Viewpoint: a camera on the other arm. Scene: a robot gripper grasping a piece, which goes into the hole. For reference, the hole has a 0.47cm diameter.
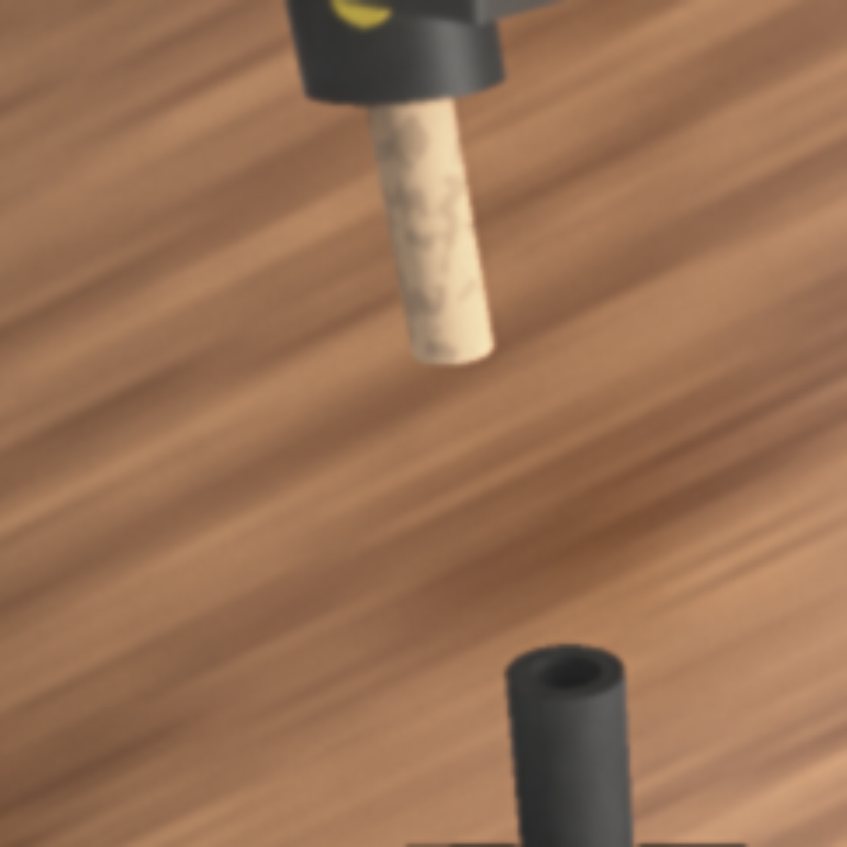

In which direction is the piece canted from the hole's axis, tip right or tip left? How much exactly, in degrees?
Right, 5°
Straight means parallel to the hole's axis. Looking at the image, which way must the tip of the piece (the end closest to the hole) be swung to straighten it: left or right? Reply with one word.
left
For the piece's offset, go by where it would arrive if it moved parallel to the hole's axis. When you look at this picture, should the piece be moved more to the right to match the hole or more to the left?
right
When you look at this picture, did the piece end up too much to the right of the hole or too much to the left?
left
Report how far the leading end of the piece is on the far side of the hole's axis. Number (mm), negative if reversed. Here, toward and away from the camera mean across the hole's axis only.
-6
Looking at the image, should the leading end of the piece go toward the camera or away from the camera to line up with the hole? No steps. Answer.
Away
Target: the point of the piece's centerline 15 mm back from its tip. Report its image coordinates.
[403, 72]
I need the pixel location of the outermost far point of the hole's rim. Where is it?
[563, 655]
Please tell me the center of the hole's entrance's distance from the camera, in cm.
13.6 cm
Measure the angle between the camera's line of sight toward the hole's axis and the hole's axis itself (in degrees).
62°
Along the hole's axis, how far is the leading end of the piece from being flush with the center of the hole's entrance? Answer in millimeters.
24 mm
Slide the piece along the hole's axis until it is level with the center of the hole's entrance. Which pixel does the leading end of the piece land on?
[488, 722]
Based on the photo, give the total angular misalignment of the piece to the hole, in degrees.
5°
